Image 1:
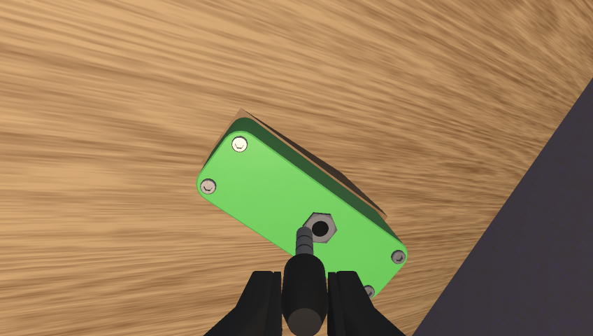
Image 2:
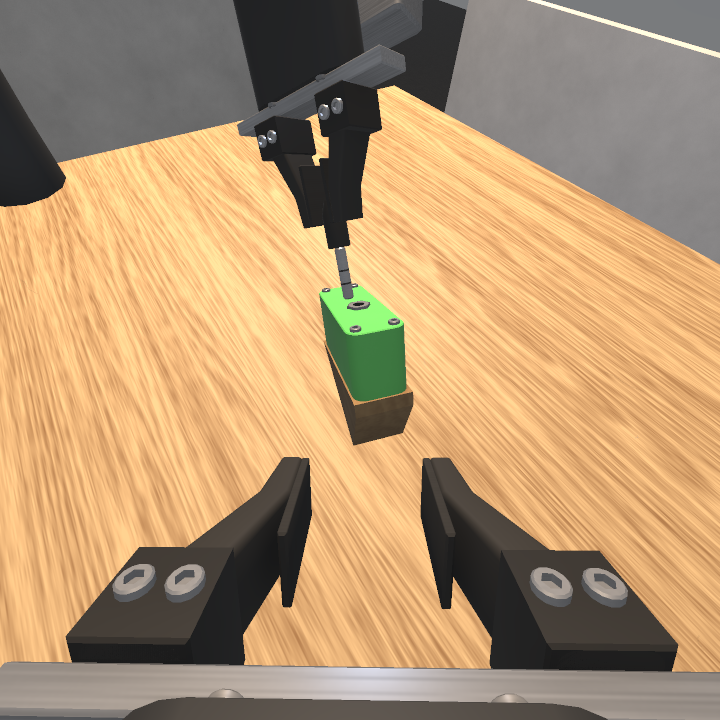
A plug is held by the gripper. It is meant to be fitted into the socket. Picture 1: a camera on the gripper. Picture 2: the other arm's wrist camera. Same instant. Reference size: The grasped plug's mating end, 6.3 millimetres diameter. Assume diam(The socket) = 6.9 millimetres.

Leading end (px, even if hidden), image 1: x=304, y=233
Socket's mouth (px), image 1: x=320, y=228
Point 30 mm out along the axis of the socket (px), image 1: x=334, y=268
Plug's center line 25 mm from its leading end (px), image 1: x=304, y=264
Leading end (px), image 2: x=348, y=298
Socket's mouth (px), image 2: x=358, y=304
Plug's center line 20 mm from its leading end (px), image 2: x=342, y=264
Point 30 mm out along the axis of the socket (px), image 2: x=353, y=252
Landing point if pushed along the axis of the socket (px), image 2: x=349, y=303
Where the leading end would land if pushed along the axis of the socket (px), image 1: x=303, y=230

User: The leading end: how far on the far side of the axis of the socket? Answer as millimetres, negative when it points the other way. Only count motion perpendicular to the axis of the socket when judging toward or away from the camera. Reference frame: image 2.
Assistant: +4.1

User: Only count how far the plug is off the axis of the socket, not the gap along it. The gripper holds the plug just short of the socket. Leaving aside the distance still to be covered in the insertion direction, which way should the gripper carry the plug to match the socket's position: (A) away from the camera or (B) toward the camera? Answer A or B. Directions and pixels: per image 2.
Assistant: B

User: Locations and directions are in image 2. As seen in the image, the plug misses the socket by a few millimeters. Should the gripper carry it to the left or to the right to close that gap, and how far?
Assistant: To the right, 5.4 mm

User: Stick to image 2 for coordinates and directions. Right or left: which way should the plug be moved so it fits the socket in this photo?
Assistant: right

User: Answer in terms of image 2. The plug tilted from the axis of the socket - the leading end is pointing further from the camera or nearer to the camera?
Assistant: Nearer

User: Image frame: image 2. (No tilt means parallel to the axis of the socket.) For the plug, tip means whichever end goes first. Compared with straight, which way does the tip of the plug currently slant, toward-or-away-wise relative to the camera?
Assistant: Toward the camera

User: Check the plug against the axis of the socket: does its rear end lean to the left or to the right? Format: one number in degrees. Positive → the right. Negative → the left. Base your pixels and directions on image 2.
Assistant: -4

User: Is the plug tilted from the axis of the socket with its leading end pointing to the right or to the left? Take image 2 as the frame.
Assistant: Right

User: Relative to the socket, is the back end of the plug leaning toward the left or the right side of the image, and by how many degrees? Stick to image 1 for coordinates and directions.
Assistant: Toward the left side, 6 degrees

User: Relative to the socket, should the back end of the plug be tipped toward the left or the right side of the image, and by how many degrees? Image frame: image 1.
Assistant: Toward the right side, 6 degrees
